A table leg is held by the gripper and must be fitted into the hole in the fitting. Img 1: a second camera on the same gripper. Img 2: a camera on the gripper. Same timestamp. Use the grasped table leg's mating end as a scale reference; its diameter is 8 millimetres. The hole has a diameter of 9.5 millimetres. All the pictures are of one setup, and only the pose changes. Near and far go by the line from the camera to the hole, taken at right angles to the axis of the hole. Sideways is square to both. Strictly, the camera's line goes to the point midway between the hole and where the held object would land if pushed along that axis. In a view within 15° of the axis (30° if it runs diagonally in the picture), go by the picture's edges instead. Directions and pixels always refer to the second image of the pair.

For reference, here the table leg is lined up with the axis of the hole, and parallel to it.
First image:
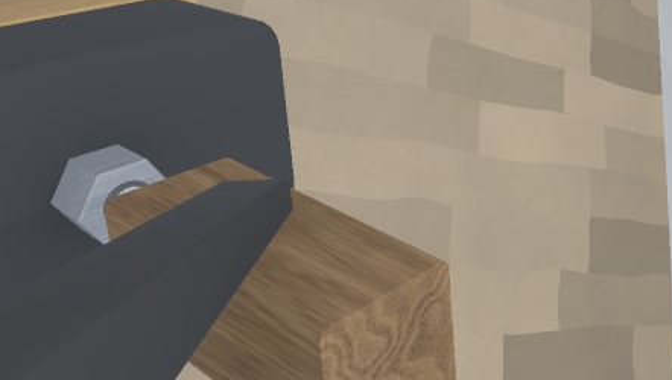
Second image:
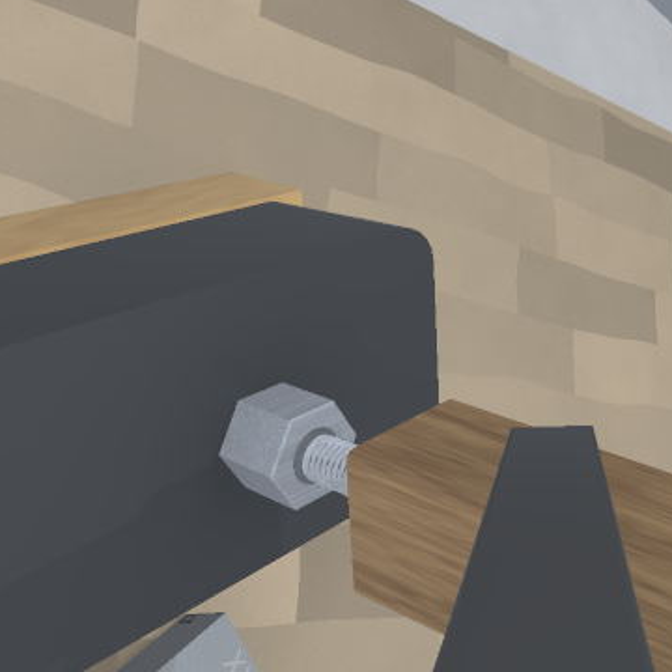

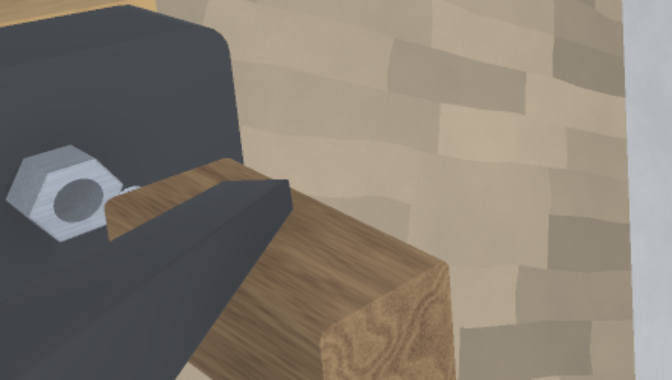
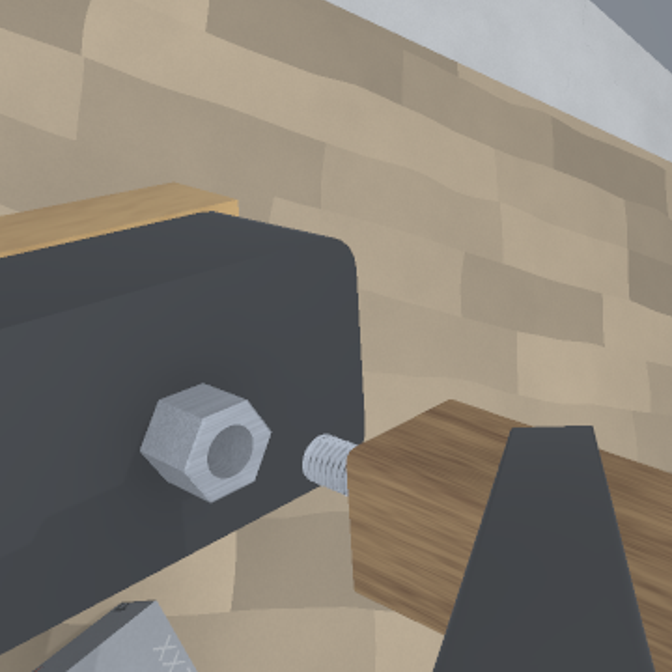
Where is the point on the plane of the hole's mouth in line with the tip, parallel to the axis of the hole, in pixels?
(237, 423)
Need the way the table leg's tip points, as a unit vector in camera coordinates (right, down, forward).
[-0.81, -0.13, 0.58]
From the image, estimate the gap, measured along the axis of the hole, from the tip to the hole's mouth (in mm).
21.5

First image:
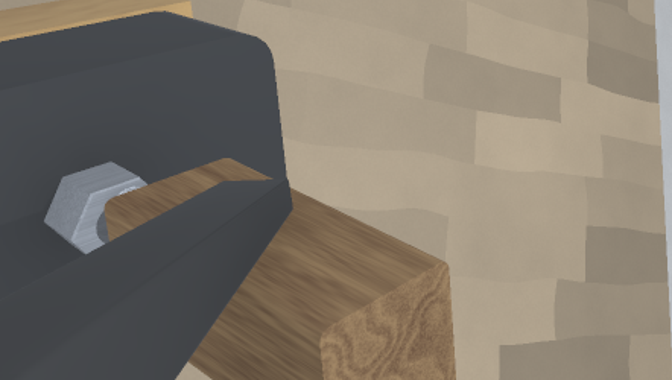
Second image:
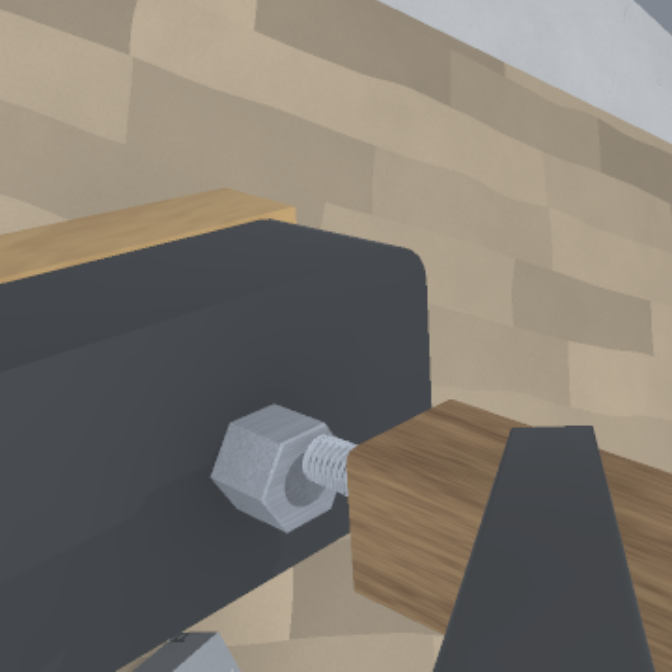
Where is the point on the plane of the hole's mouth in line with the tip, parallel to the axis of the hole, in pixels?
(313, 454)
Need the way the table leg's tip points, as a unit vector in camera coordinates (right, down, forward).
[-0.81, -0.13, 0.58]
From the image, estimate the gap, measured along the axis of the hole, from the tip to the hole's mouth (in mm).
1.6

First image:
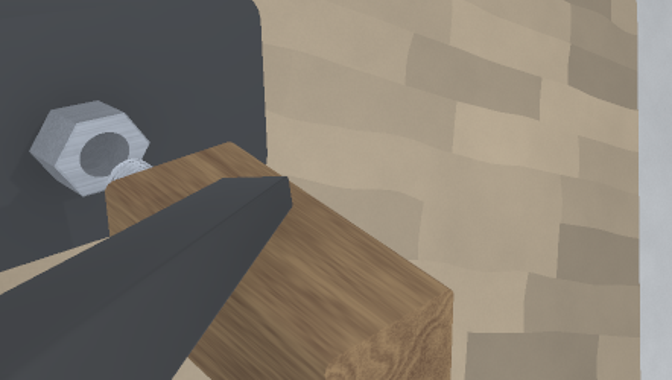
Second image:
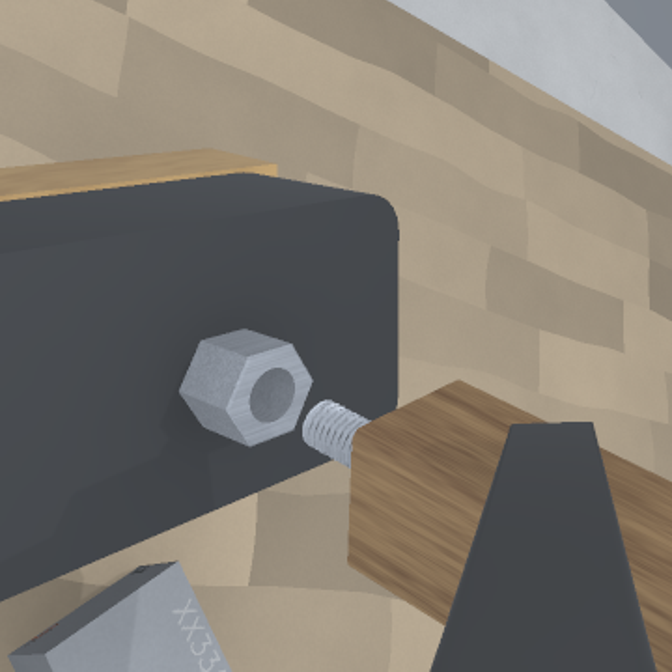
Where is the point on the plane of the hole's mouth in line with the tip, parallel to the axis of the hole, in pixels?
(266, 402)
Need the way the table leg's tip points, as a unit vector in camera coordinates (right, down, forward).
[-0.80, -0.25, 0.55]
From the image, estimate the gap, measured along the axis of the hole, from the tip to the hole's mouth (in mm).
13.4
